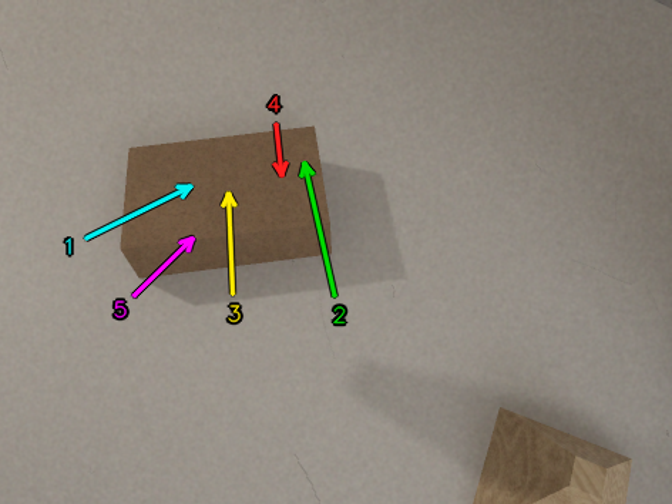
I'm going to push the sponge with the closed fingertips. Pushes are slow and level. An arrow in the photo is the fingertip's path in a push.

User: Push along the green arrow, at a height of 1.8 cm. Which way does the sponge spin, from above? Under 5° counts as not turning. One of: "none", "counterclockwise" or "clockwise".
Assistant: counterclockwise
